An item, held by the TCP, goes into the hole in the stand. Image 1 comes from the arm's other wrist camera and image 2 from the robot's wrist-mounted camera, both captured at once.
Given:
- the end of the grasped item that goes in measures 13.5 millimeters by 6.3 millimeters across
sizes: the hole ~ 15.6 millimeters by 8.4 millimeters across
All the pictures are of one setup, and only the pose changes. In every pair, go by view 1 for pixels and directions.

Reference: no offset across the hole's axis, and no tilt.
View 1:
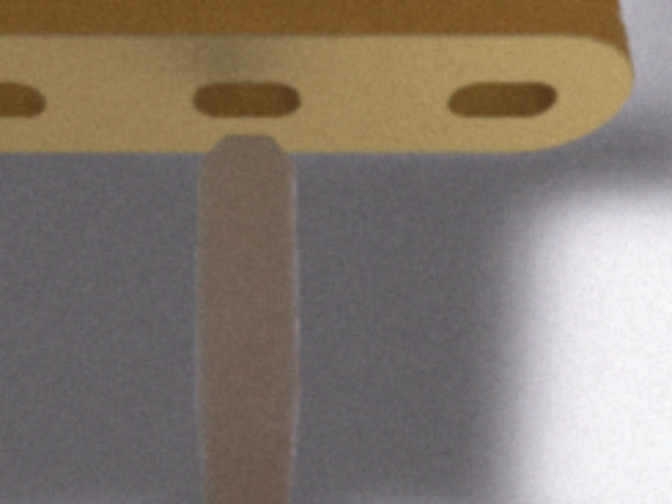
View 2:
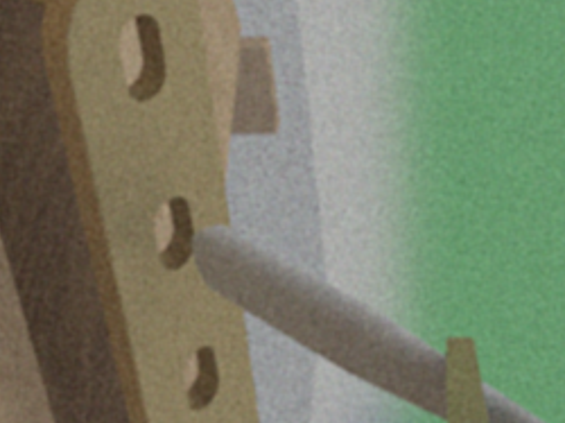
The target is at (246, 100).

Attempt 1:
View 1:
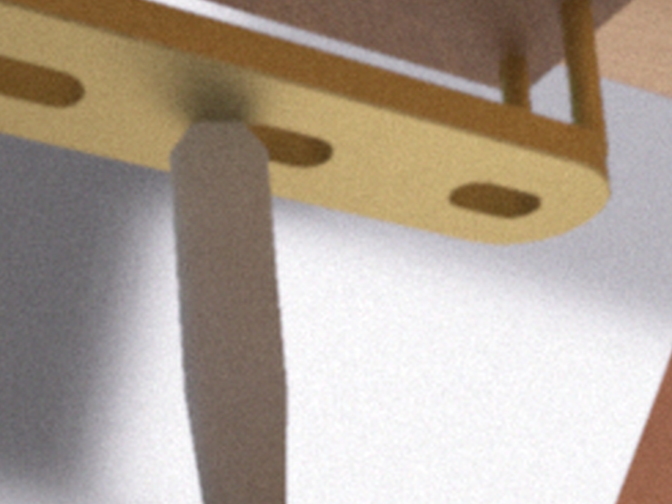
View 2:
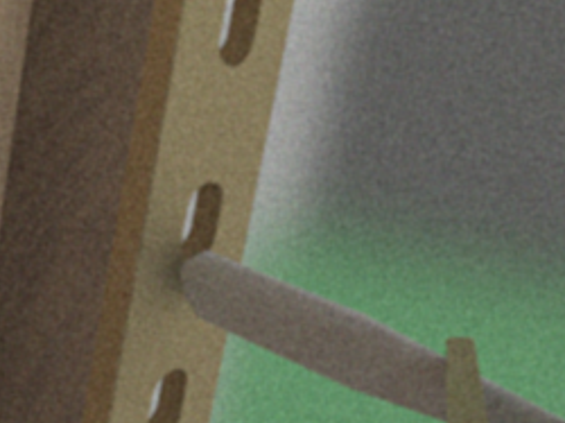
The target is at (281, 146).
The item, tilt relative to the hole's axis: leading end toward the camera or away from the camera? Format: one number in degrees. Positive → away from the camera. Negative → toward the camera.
-2.5
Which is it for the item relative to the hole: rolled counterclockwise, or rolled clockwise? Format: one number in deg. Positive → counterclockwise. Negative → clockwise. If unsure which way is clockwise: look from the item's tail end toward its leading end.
18.2
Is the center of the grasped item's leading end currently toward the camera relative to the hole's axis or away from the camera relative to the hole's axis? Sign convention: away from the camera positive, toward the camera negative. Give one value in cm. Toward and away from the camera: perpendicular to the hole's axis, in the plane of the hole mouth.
-0.5
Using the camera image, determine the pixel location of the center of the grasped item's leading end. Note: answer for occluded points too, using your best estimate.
(216, 129)

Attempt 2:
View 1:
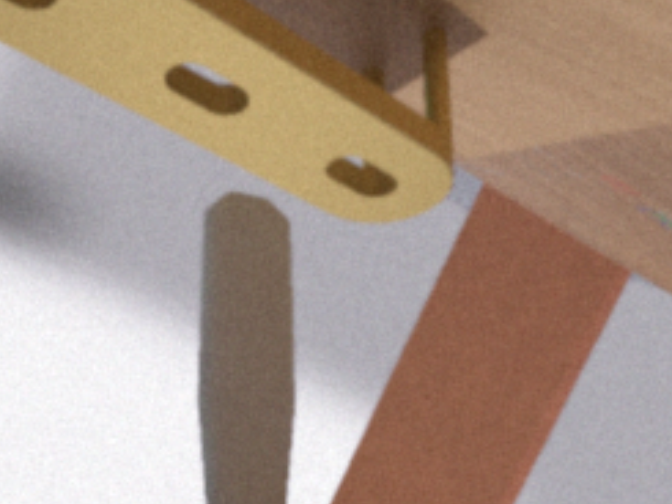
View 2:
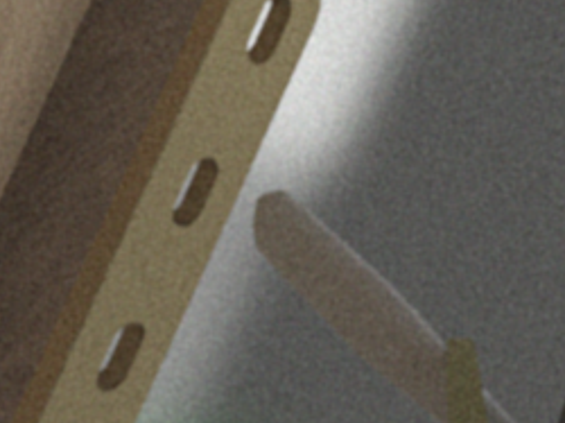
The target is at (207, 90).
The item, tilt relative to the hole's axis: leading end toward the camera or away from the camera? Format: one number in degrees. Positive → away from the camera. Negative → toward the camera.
13.7
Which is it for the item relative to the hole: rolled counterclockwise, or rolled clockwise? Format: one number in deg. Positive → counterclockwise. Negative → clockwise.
24.8
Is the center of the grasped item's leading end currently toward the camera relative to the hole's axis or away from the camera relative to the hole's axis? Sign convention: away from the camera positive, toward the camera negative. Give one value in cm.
-0.2
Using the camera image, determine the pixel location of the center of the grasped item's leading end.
(247, 203)

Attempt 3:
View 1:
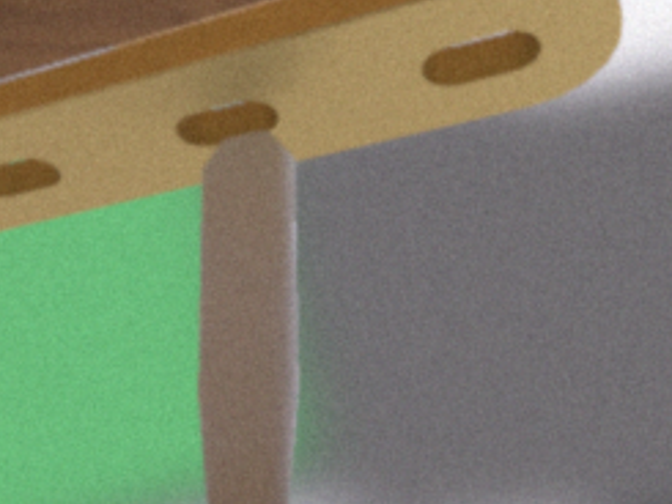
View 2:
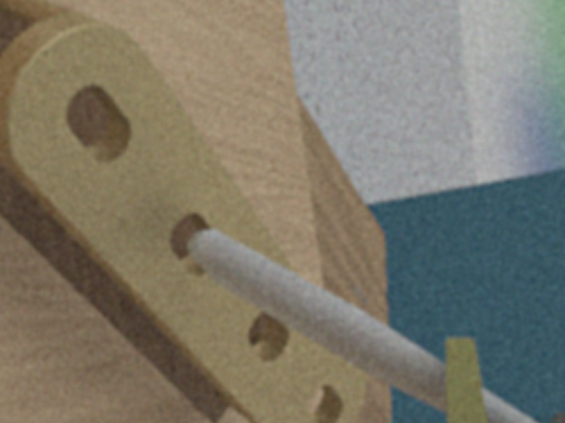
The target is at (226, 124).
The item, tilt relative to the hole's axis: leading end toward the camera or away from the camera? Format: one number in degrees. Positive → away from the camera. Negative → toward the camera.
0.0
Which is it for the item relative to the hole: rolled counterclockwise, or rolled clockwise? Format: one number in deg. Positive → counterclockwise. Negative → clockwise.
0.5
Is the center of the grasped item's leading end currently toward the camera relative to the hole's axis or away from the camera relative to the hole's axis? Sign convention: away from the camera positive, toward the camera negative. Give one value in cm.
-0.2
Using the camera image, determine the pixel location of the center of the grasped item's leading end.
(247, 142)

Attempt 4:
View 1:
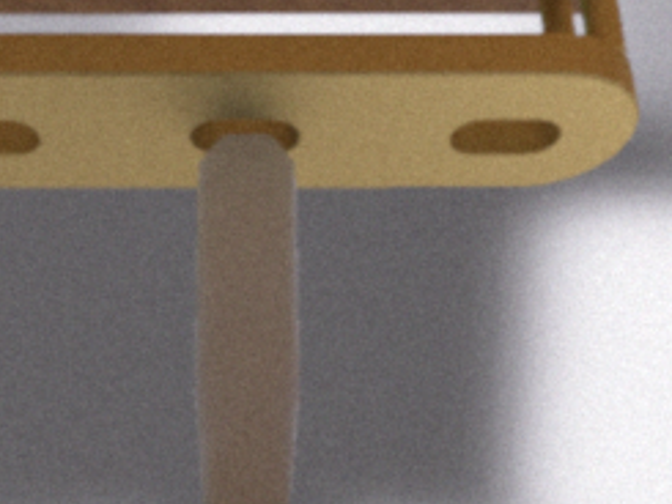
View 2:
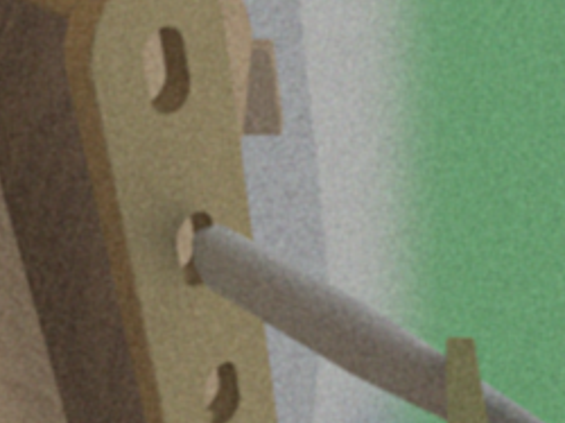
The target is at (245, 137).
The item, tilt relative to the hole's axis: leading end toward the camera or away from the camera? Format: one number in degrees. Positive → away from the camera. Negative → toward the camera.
-0.1
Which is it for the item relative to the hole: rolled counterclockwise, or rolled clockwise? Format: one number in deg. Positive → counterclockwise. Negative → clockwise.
0.0
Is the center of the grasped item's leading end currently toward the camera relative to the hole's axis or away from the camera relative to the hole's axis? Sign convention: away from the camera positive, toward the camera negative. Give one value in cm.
0.0
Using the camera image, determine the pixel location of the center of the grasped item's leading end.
(246, 142)

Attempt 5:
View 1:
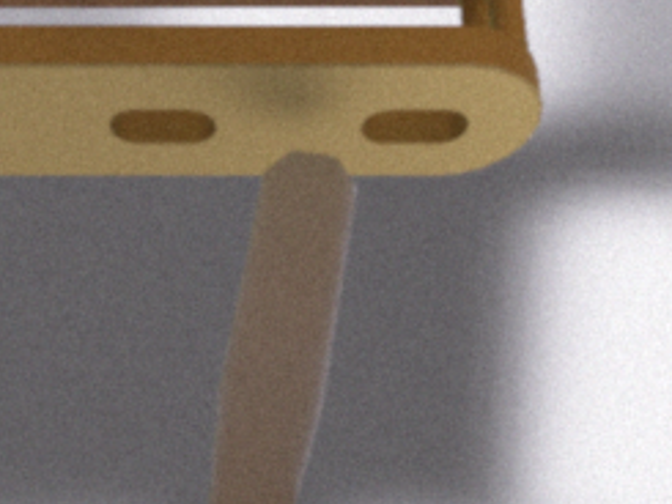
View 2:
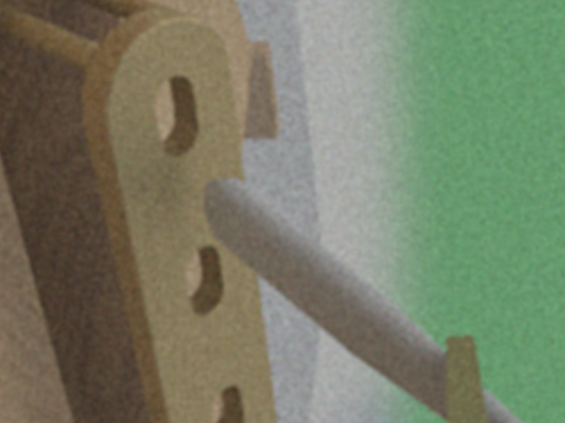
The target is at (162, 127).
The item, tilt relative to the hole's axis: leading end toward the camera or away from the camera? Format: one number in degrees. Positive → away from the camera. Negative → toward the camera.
3.8
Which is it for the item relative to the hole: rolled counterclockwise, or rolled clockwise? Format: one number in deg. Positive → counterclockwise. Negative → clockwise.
0.0
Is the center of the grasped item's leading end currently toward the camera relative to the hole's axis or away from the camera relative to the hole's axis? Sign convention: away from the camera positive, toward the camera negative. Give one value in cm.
0.0
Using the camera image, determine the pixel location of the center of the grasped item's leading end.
(313, 161)
